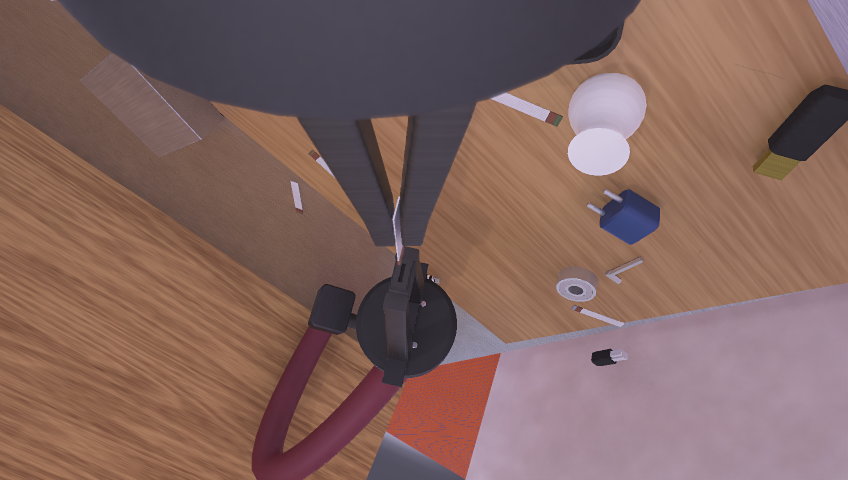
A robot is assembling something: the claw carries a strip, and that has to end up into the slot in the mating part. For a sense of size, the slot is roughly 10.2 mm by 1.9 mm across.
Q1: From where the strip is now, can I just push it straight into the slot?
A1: Yes. It's lined up and straight, so guide it straight in.
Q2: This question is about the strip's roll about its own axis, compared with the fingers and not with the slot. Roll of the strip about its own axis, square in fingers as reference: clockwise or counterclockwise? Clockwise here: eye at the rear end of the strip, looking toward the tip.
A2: Clockwise
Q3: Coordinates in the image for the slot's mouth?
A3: (401, 272)
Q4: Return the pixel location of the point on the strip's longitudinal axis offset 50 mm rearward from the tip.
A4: (396, 214)
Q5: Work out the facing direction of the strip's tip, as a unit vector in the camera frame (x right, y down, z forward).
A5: [-0.02, 0.37, 0.93]
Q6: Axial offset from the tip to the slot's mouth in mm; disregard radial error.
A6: 21 mm
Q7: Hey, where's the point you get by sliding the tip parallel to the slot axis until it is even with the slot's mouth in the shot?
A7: (402, 272)
